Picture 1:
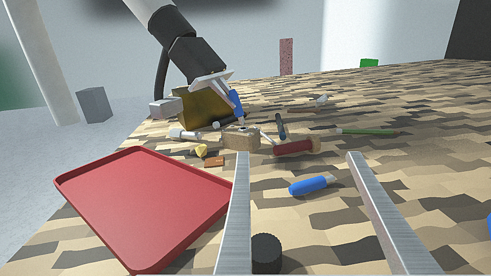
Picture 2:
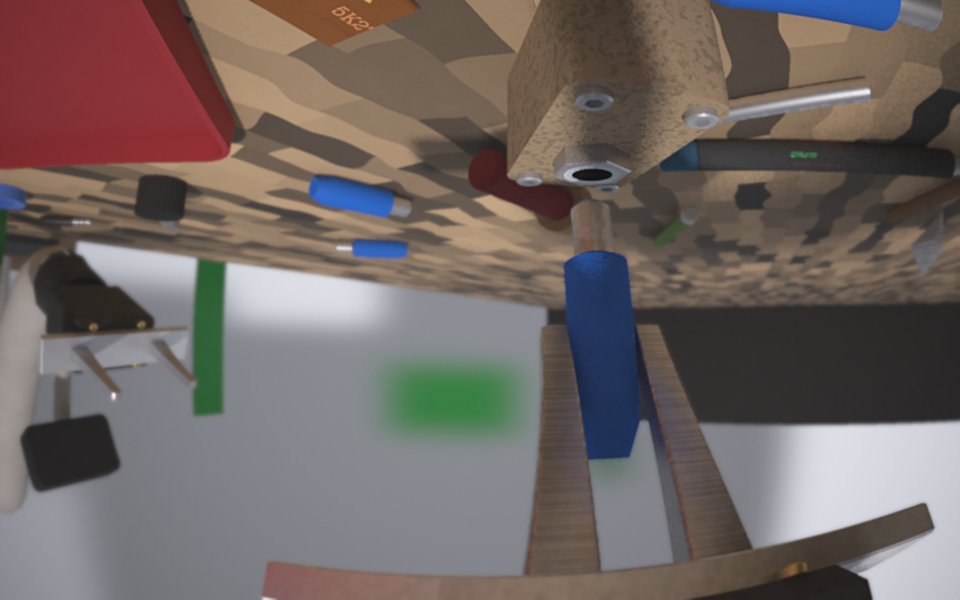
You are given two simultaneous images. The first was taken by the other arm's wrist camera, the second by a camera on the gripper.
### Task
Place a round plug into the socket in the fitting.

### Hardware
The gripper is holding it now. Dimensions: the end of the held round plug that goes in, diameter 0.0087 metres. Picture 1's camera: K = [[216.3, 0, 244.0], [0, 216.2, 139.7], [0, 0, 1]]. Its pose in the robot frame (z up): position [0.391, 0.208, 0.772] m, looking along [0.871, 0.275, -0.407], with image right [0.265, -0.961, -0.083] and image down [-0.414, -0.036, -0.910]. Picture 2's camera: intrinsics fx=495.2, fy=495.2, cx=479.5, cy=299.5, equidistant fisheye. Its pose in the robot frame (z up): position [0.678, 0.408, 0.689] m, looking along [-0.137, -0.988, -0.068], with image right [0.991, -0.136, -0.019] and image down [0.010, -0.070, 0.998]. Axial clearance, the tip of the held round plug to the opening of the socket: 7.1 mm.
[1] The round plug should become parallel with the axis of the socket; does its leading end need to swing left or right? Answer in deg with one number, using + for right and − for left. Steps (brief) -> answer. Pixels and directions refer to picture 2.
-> Leading end at [589, 205]
50 mm back along its center line: [606, 439]
If it were straight, that would be at [587, 435]
The difference has a component of 17.9 px right
At about 4.87 px/mm, that's 17.9 / 4.87 = 3.7 mm
Its rear end leans asin(3.7 / 50) = 4° that way, so its leading end points left
So: +4
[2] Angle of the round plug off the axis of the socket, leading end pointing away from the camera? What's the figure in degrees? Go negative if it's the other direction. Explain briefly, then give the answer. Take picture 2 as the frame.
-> If it were straight, the round plug would be seen about 75° from end-on
It's seen about 61° from end-on
Its rear end leans 75 - 61 = 14° towards the camera, so its leading end points away from the camera
So: +14
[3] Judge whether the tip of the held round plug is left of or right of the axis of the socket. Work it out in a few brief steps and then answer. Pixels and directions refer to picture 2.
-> Leading end at [589, 205], socket at [592, 174]
Gap along the axis ≈ 7.1 mm
Pushed straight in, it lands at [588, 175]
Its miss has a component of 3.2 px left
Scale that way ≈ 4.45 px/mm
Offset = 3.2 / 4.45 = 0.7 mm
So: Left
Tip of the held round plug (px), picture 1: [242, 124]
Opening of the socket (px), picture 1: [243, 128]
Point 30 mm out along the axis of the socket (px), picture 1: [241, 109]
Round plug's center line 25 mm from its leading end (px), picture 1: [237, 108]
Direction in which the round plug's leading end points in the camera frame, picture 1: [0.30, 0.91, 0.28]
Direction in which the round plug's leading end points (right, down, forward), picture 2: [0.00, -0.95, 0.31]
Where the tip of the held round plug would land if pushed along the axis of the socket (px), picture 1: [243, 128]
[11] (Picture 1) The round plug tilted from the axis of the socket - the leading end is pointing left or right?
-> Right
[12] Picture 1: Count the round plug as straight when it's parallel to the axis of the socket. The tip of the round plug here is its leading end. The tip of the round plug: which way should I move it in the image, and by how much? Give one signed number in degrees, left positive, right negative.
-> 12°
